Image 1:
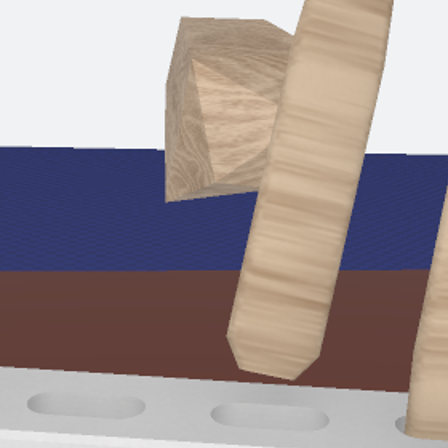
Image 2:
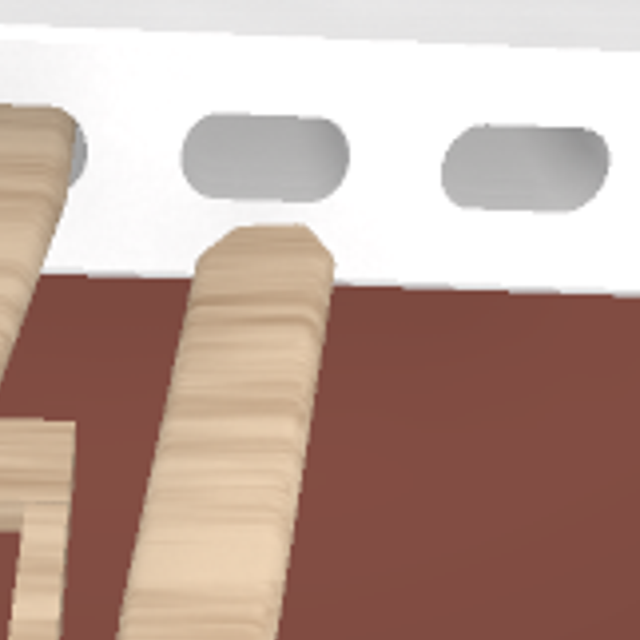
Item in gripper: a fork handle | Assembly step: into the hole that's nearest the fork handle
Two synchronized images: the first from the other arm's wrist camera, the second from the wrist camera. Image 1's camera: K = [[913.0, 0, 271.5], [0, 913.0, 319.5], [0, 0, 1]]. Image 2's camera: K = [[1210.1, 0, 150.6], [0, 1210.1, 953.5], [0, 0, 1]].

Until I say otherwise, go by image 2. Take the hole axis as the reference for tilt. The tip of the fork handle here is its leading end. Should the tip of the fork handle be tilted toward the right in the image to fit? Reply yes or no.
no

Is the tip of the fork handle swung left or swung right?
It's swung right.

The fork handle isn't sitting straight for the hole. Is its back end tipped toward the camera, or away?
Away

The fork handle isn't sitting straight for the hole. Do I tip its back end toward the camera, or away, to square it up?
Toward

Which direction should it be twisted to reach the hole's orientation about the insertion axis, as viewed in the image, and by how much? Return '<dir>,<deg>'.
clockwise,11

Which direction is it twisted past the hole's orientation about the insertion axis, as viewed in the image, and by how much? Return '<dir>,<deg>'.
counterclockwise,11

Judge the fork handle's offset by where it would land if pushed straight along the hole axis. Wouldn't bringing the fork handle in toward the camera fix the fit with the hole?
Yes
